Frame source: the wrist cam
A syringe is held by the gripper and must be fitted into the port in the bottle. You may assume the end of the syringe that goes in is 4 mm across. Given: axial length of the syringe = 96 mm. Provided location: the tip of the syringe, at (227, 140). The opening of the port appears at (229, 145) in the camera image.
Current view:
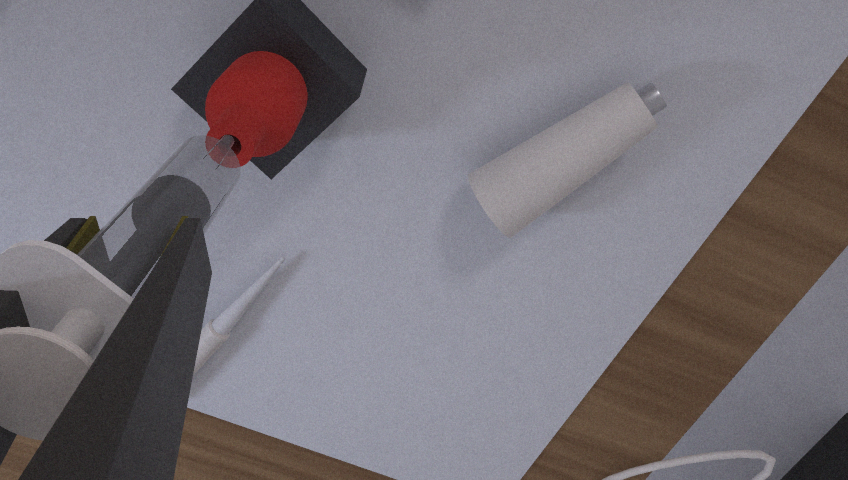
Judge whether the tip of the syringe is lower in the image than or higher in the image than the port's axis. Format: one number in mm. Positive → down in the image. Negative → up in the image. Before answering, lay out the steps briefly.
Tip at (227, 140), port at (229, 145)
Gap along the axis ≈ 4.0 mm
Pushed straight in, it lands at (231, 135)
Its miss has a component of 10.3 px up in the image
Scale that way ≈ 3.63 px/mm
Offset = 10.3 / 3.63 = 2.8 mm
Final answer: -2.8

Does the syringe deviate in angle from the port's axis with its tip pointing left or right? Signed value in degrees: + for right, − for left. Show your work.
Tip at (227, 140)
50 mm back along its center line: (157, 230)
If it were straight, that would be at (164, 231)
The difference has a component of 6.6 px left
At about 5.16 px/mm, that's 6.6 / 5.16 = 1.3 mm
Its tail end leans asin(1.3 / 50) = 1° that way, so its tip points right
Final answer: 1

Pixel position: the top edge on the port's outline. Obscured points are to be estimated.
(228, 134)

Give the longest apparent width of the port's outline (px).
24 px

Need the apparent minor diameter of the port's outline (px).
21 px

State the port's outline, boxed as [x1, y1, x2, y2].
[217, 134, 241, 156]

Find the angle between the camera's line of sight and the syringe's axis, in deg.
26°

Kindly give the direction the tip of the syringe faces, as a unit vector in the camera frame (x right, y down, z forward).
[0.03, -0.48, 0.88]

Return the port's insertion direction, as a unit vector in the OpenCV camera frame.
[0.00, -0.48, 0.88]
